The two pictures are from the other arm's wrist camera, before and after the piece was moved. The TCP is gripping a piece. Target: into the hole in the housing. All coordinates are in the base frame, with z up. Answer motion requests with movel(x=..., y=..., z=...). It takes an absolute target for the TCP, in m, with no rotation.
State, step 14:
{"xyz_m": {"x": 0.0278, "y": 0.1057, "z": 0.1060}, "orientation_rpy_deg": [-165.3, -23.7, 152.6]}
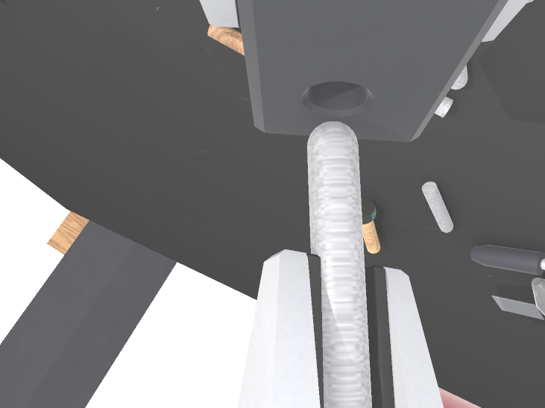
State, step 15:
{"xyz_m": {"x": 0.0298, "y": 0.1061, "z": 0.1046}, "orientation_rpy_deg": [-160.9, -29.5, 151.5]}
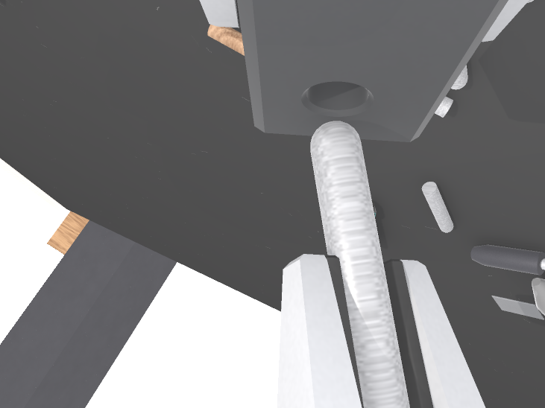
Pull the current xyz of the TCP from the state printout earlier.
{"x": 0.0298, "y": 0.1061, "z": 0.1046}

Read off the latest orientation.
[-160.9, -29.5, 151.5]
